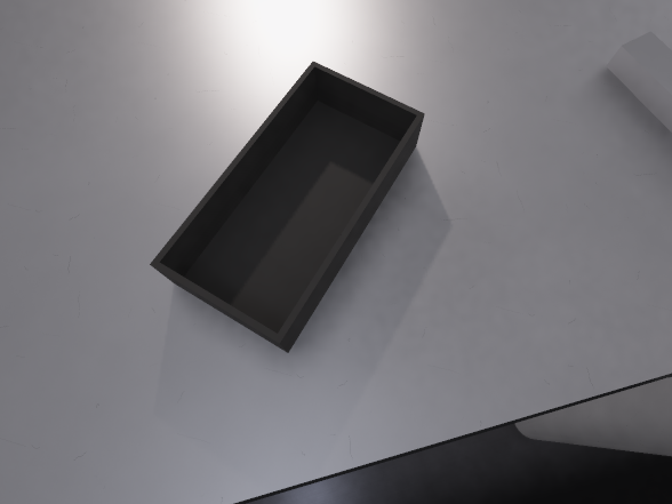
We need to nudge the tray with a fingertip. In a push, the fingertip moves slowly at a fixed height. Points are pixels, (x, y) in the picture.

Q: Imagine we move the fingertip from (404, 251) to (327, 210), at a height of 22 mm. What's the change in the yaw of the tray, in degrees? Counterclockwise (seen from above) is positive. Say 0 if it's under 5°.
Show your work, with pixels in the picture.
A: In the picture, it goes mostly left.
The center of mass is at (302, 201). Projected to the push's height, it's at (301, 196).
The push's line passes through the center of mass.
Pushing left, through the center of mass, slides it with almost no turn.
Answer: 0
